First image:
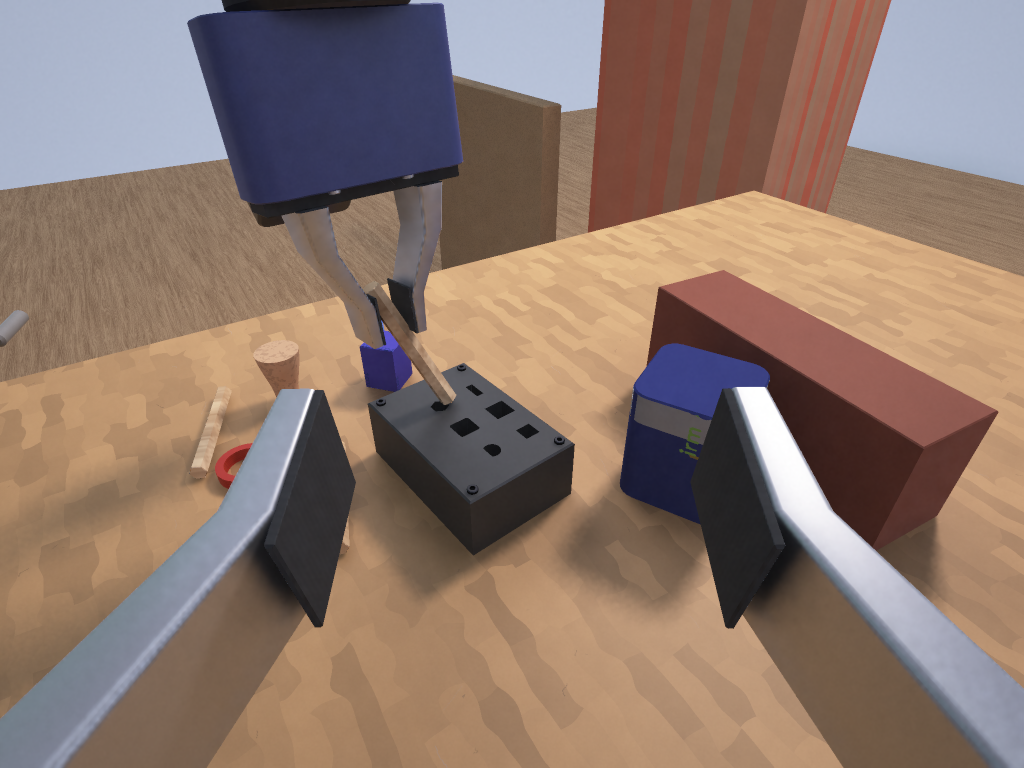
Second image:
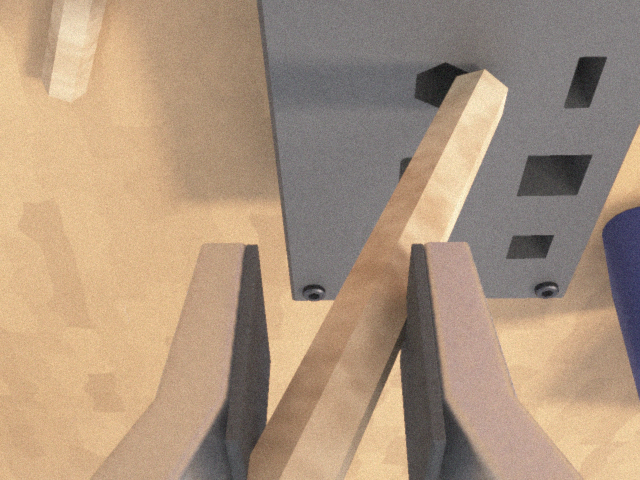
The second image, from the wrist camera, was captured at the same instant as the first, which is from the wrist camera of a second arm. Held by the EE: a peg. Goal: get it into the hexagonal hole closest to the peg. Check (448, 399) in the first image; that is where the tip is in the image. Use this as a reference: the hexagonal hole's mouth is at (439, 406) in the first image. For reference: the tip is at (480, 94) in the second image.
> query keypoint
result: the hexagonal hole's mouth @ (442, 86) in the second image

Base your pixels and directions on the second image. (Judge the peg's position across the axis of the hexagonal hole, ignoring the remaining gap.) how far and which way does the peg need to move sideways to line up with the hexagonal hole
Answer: 6 mm left
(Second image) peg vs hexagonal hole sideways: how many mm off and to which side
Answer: 6 mm, right
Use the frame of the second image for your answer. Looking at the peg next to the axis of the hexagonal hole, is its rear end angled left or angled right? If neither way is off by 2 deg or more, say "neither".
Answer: Left
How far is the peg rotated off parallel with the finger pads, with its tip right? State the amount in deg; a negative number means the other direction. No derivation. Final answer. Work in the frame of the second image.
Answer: 22
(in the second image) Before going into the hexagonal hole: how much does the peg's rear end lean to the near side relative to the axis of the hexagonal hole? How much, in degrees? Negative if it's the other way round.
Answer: 16
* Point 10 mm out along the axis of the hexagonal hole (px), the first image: (438, 391)
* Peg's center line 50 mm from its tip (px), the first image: (400, 331)
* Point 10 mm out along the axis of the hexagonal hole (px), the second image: (448, 130)
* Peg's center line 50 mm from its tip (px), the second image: (375, 308)
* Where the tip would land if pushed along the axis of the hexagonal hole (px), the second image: (478, 85)
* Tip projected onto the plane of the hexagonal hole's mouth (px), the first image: (449, 401)
